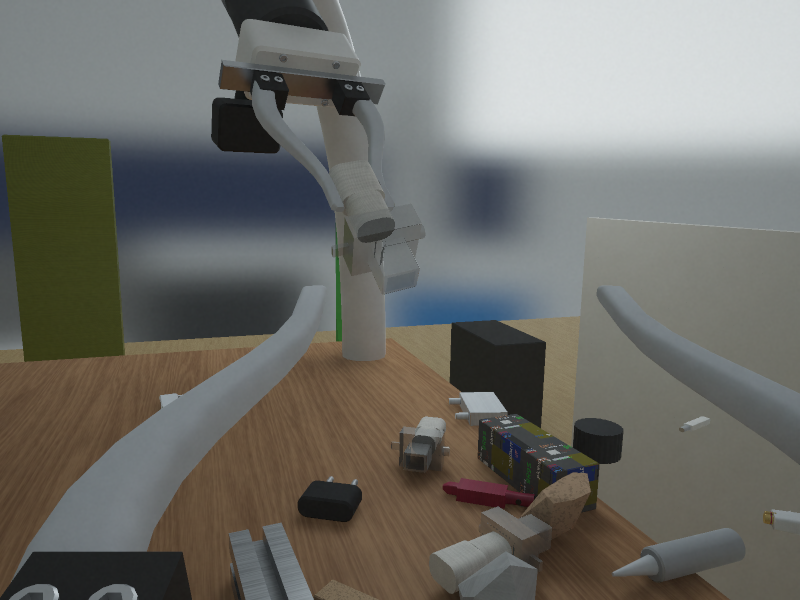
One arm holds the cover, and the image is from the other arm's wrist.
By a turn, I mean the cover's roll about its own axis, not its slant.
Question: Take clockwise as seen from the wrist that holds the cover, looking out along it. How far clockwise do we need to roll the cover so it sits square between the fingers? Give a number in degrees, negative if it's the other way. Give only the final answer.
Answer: -15

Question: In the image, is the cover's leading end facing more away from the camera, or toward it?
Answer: Toward
